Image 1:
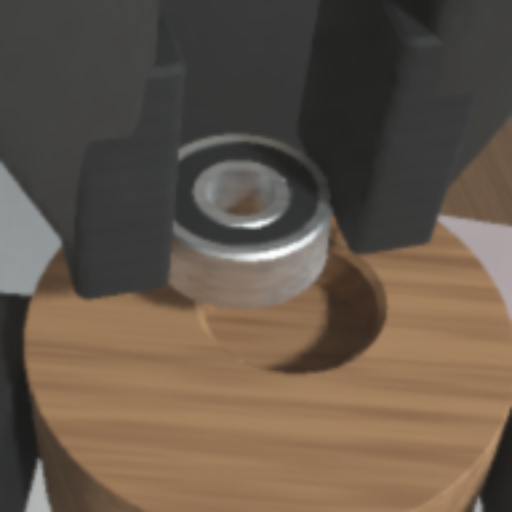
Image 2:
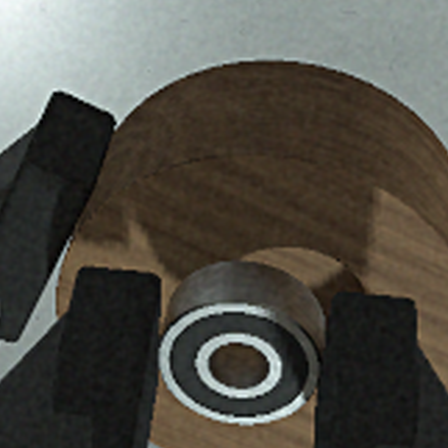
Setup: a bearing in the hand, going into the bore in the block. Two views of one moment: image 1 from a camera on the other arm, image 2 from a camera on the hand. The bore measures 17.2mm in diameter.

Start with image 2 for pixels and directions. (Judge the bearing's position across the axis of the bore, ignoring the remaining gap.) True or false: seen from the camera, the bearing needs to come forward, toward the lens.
False
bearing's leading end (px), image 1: (238, 244)
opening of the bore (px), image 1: (291, 299)
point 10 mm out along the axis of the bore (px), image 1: (298, 224)
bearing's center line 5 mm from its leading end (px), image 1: (240, 204)
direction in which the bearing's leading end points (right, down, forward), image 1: [-0.06, 0.66, 0.75]
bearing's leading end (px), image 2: (245, 324)
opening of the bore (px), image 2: (290, 314)
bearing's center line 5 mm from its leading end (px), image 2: (240, 355)
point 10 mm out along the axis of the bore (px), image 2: (283, 377)
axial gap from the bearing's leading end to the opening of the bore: 6 mm
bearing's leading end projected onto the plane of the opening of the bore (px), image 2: (250, 288)
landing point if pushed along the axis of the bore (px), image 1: (236, 286)
